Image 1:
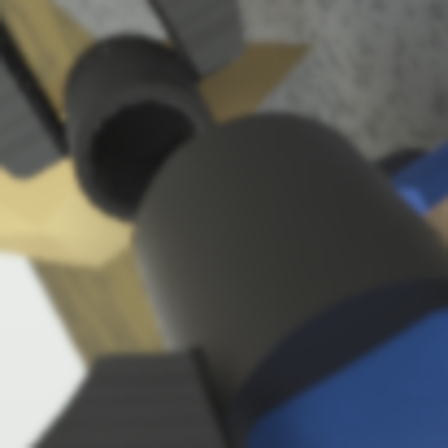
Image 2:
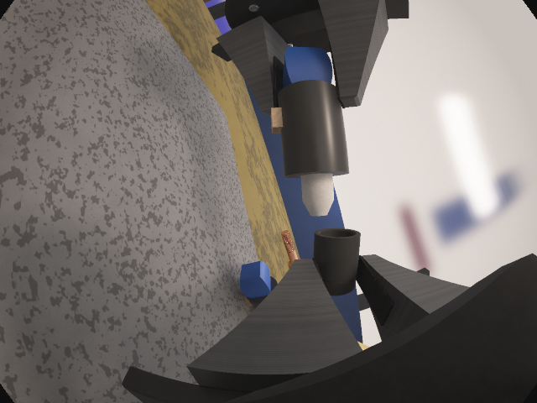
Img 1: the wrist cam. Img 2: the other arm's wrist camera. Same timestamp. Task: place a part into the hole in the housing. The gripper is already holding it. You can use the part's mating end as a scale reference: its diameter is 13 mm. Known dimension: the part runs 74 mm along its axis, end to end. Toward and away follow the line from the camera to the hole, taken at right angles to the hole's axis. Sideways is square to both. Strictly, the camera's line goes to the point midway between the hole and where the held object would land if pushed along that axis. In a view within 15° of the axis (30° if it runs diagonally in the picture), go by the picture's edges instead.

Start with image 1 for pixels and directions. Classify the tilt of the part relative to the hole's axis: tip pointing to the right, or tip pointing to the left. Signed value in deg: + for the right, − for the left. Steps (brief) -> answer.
Tip at x=221, y=170
50 mm back along its center line: x=376, y=418
If it were straight, that would be at x=340, y=423
The difference has a component of 35.8 px to the right
At about 12.9 px/mm, that's 35.8 / 12.9 = 2.8 mm
Its rear end leans asin(2.8 / 50) = 3° that way, so its tip points to the left
Answer: -3
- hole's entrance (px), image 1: x=148, y=156
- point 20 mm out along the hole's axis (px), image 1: x=171, y=228
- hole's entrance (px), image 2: x=337, y=232
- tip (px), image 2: x=318, y=215
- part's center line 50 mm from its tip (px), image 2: x=308, y=99
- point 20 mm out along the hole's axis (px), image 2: x=338, y=182
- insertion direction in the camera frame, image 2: [0.01, 1.00, 0.06]
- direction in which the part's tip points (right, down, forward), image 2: [0.06, 1.00, 0.03]
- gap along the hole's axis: 6.8 mm
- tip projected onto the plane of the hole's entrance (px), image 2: x=318, y=231
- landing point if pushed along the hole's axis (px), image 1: x=210, y=148
